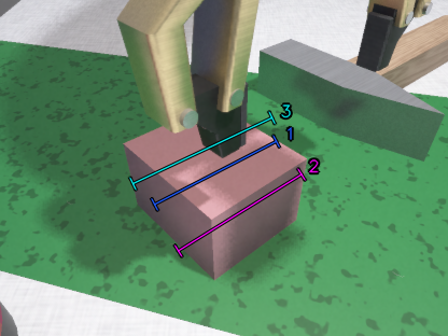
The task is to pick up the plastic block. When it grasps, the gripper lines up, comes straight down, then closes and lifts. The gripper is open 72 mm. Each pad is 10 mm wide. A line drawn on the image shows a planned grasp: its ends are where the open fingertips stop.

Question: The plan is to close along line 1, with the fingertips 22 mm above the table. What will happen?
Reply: It's held firmly, and lifts cleanly.
